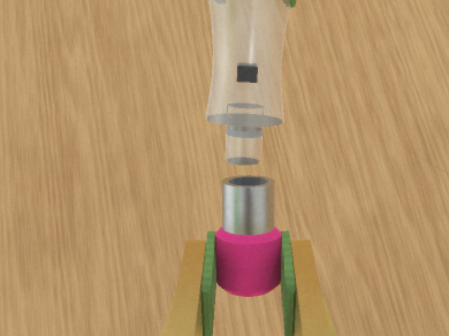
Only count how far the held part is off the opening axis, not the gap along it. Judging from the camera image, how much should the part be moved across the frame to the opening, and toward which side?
1 mm toward the right
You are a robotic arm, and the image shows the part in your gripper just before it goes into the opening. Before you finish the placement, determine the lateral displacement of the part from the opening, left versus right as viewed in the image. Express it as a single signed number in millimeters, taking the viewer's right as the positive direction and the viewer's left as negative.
-1 mm
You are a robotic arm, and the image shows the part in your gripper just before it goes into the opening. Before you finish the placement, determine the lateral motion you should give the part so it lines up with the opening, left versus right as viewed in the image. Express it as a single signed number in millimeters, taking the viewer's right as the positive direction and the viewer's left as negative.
+1 mm
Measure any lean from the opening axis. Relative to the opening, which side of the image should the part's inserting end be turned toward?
Right
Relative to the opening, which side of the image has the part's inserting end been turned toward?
Left
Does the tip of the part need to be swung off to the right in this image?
Yes.
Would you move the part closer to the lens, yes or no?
Yes
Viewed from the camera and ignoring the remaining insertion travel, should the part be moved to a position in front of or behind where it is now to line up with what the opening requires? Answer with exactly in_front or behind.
in_front
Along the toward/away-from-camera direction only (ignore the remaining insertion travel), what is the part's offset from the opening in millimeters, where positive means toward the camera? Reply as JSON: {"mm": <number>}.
{"mm": -6}
